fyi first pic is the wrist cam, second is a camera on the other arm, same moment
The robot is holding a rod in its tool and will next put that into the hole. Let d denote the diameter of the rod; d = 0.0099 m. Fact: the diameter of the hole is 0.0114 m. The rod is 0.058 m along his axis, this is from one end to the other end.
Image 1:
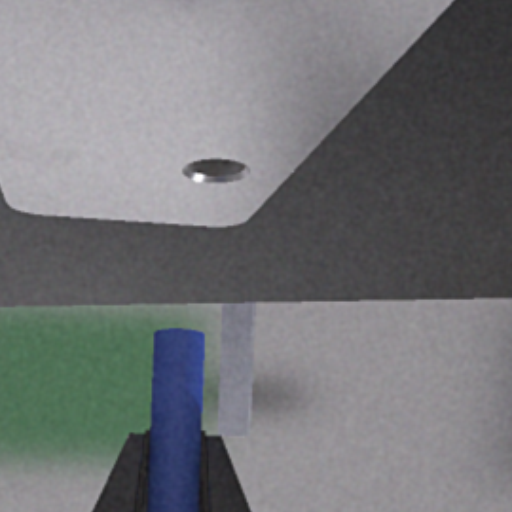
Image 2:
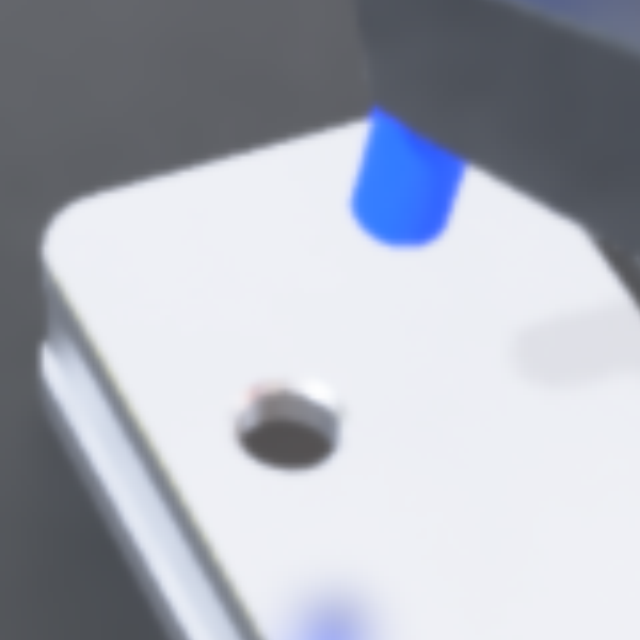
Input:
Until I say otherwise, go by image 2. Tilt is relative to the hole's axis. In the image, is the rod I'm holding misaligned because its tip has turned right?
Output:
No
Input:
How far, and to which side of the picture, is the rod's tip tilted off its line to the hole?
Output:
4.8° to the left
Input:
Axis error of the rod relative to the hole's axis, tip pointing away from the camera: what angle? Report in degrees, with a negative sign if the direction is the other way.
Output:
5.1
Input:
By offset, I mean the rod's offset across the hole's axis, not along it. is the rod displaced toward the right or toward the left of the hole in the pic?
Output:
toward the right
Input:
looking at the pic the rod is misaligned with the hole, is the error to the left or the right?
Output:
to the right
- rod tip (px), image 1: [179, 334]
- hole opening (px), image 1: [216, 171]
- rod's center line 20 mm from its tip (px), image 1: [175, 438]
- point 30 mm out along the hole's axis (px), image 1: [210, 327]
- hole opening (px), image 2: [289, 424]
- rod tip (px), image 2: [400, 208]
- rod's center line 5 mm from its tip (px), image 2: [410, 173]
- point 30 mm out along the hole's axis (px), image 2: [316, 215]
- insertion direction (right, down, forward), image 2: [-0.05, 0.53, 0.85]
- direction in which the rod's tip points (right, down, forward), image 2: [-0.12, 0.44, 0.89]
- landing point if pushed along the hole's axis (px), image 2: [363, 432]
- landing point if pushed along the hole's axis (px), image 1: [185, 161]
